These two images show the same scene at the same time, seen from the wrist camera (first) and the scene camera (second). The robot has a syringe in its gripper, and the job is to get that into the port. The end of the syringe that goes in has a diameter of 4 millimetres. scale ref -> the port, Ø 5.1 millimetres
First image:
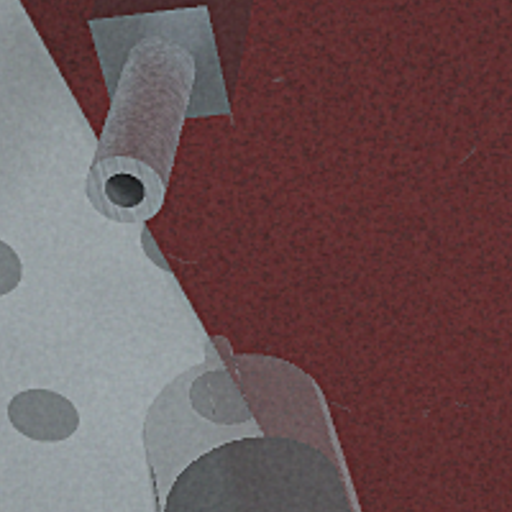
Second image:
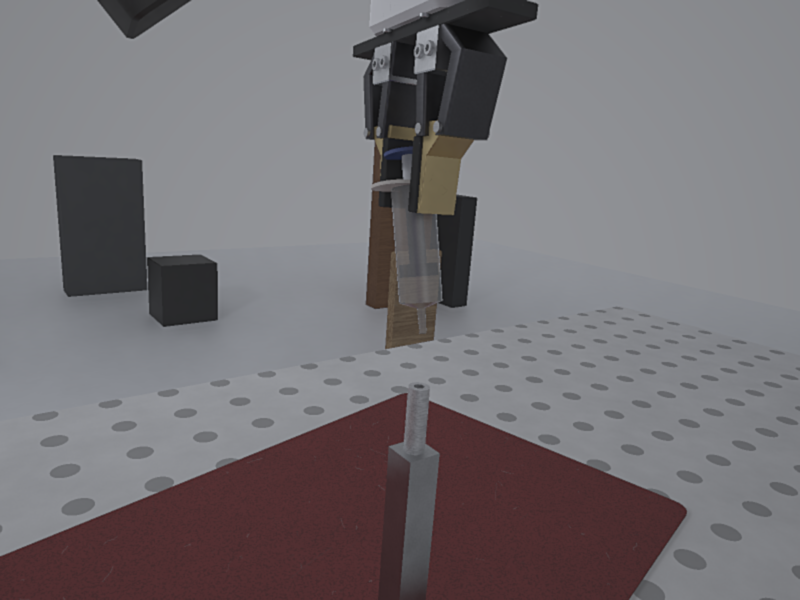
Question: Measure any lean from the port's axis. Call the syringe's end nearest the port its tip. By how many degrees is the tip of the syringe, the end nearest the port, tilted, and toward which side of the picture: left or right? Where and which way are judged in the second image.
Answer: 9° to the right

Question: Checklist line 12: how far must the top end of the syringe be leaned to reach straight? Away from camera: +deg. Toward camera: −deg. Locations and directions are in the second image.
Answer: -12°

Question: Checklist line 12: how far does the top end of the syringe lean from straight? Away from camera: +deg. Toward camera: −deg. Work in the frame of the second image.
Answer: 12°

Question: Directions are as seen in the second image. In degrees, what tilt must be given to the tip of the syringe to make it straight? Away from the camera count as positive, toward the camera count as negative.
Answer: +12°

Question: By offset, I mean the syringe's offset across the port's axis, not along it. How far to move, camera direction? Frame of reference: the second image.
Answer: 16 mm toward the camera.

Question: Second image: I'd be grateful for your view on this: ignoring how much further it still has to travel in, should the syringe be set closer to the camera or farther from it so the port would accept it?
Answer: closer

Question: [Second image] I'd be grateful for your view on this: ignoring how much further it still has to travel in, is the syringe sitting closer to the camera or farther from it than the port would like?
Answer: farther
